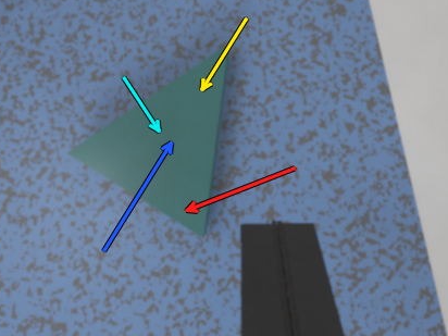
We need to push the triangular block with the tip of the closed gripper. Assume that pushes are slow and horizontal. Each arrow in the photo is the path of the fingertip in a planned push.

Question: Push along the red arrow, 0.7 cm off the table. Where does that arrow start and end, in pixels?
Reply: From (294, 168) to (187, 210)

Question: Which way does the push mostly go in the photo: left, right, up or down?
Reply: left

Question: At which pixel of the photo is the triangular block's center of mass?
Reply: (169, 143)

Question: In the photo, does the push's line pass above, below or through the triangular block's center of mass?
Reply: Below it

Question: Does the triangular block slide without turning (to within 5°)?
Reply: No
